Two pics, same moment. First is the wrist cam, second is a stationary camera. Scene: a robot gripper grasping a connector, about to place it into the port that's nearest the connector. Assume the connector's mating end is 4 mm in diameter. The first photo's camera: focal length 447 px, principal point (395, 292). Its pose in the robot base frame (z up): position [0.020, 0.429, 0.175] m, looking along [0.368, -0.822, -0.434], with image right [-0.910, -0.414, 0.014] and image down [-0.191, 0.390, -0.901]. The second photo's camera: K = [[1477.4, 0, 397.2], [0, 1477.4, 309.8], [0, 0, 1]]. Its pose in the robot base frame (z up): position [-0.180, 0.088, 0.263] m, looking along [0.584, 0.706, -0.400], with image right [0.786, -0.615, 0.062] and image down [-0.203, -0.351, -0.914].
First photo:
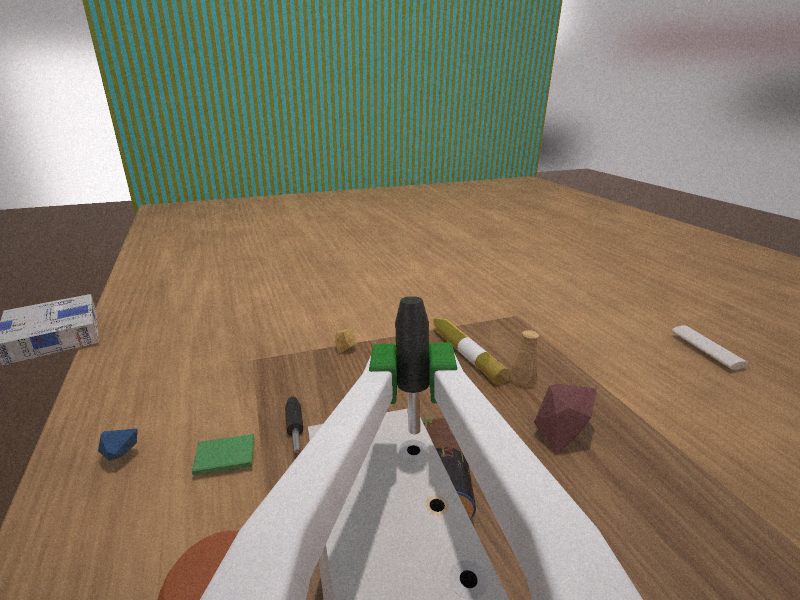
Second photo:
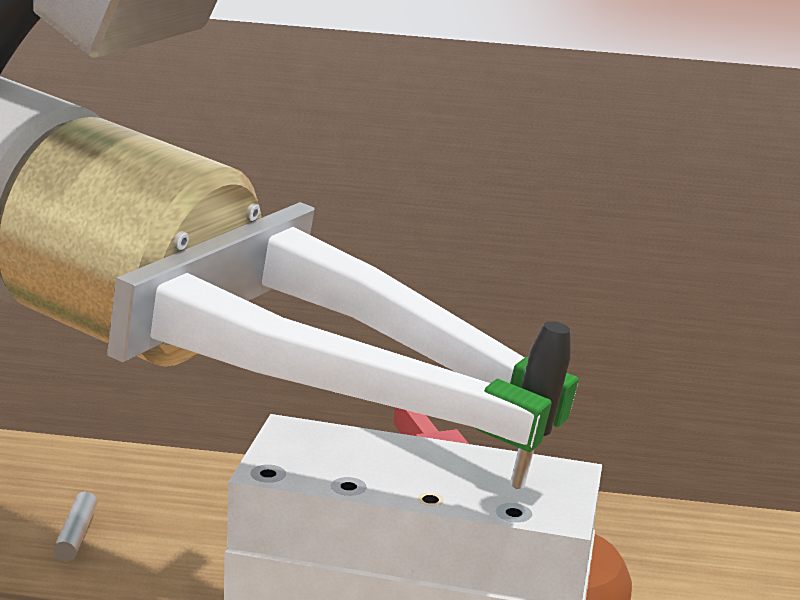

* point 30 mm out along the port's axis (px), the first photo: (416, 377)
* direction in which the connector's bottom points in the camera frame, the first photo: [0.03, 0.94, 0.33]

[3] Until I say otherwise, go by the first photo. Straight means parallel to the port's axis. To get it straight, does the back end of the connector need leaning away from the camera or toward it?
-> Toward the camera

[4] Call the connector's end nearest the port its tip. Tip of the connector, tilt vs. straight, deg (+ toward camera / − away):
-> 6°
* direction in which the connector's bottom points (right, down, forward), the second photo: [-0.18, 0.90, 0.40]
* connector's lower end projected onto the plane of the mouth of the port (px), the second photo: (514, 512)
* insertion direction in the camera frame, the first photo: [-0.01, 0.90, 0.43]
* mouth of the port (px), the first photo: (413, 450)
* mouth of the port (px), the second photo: (514, 512)
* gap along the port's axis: 8 mm
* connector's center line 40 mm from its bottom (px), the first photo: (411, 319)
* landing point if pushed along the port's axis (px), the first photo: (413, 450)
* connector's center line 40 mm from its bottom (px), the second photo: (551, 349)
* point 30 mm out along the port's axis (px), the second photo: (525, 410)
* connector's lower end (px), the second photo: (516, 486)
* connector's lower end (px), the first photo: (414, 432)
